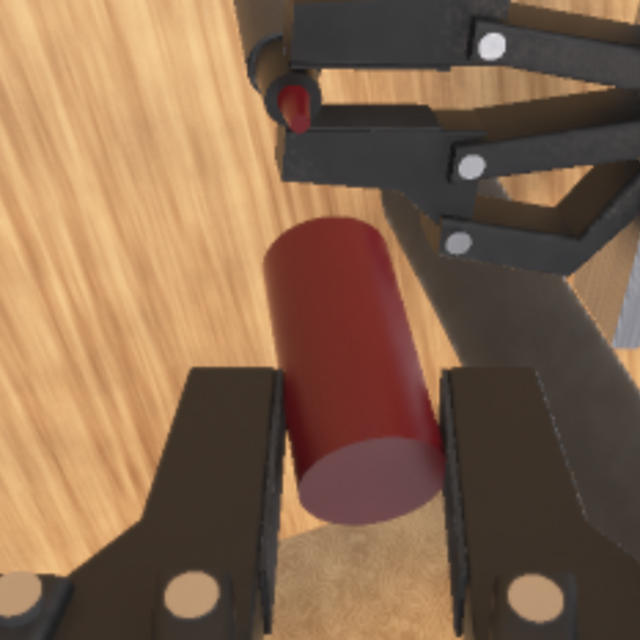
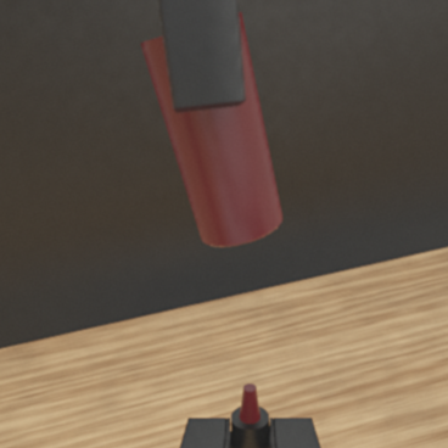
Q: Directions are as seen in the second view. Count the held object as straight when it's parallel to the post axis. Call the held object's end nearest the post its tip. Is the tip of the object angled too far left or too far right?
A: Too far right

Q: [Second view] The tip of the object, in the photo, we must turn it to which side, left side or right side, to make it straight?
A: left

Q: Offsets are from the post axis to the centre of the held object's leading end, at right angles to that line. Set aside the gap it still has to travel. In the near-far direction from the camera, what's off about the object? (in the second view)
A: It's too far from the camera.

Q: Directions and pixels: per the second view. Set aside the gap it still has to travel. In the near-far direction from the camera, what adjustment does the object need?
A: Move it nearer the camera.

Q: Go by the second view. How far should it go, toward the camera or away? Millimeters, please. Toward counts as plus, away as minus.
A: +1.0 mm

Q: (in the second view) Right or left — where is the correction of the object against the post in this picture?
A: Right

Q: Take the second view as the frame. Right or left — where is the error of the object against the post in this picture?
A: Left

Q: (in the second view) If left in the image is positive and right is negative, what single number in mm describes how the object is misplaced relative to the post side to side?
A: +1.4 mm

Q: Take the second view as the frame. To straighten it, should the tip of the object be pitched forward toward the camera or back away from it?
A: The tip should be pitched forward toward the camera.
